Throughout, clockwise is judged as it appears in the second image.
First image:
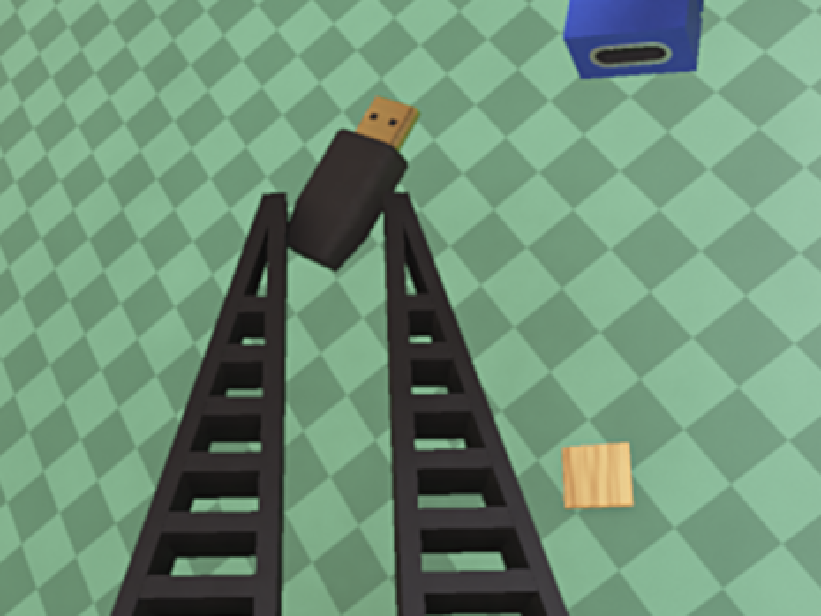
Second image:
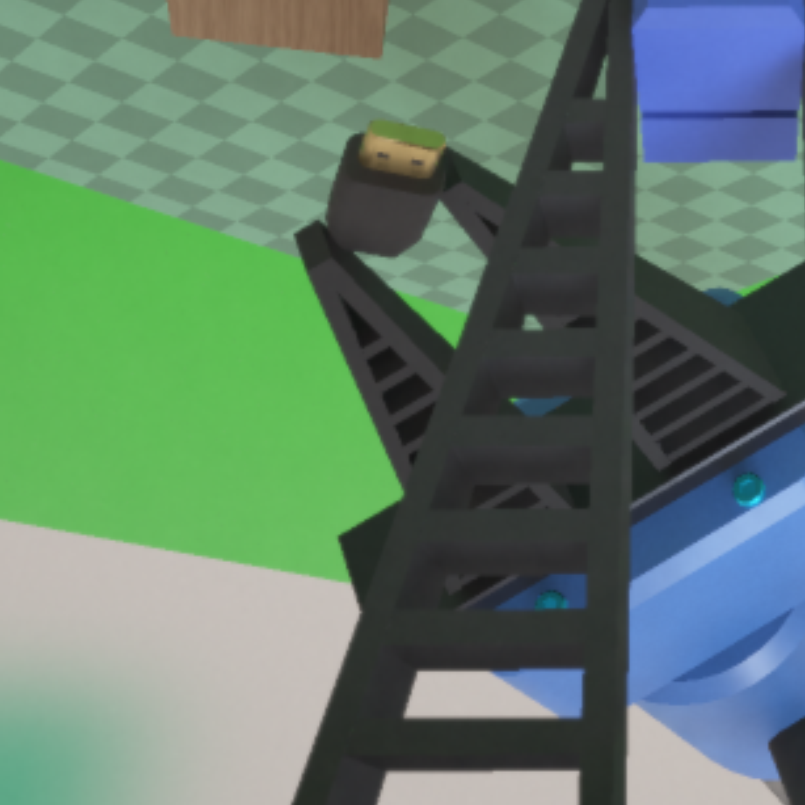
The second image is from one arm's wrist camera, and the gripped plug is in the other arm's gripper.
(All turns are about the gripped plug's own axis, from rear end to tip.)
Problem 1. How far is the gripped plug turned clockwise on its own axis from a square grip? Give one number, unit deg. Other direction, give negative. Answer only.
34
